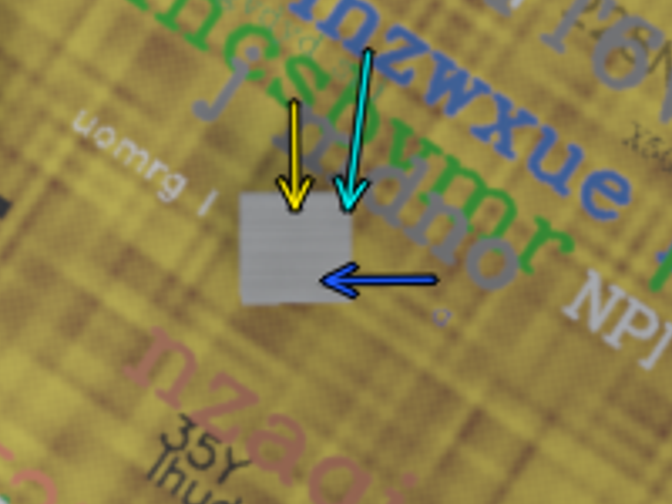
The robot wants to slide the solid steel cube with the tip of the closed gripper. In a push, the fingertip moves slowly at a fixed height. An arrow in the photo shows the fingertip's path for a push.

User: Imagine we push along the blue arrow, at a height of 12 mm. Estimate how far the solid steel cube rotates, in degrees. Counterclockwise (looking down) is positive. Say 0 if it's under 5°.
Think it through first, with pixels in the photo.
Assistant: The push goes from (433, 279) to (326, 280).
In the photo, it goes mostly left.
The center of mass is at (294, 245).
The push's line passes below the center of mass.
Pushing left, below the center of mass, turns it clockwise.
Answer: -29
